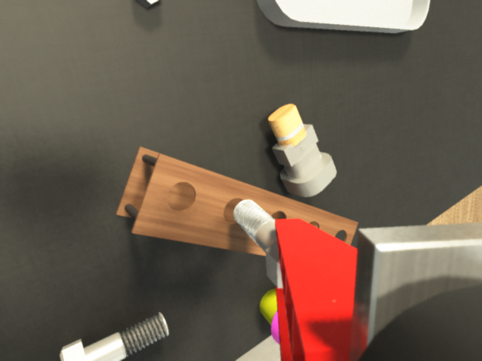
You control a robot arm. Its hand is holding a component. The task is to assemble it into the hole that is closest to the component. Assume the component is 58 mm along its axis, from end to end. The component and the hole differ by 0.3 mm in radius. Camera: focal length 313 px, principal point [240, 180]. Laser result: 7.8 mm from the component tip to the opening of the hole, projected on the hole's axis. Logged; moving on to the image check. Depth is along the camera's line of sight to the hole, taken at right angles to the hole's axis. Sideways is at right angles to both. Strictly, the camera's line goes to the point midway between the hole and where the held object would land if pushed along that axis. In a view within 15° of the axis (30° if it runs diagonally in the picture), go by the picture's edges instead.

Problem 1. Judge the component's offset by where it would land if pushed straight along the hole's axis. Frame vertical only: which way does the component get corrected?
Toward the bottom
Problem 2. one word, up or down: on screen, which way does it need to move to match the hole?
down
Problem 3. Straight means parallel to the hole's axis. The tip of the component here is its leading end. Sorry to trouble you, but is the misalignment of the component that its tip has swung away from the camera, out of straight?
Yes
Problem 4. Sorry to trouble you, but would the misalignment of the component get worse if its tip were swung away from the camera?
Yes
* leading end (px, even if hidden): [244, 211]
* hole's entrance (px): [235, 211]
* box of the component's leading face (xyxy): [233, 200, 255, 222]
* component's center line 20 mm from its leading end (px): [261, 227]
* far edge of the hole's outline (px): [244, 215]
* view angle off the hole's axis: 38°
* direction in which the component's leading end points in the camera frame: [-0.44, -0.35, 0.83]
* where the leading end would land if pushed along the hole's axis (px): [237, 207]
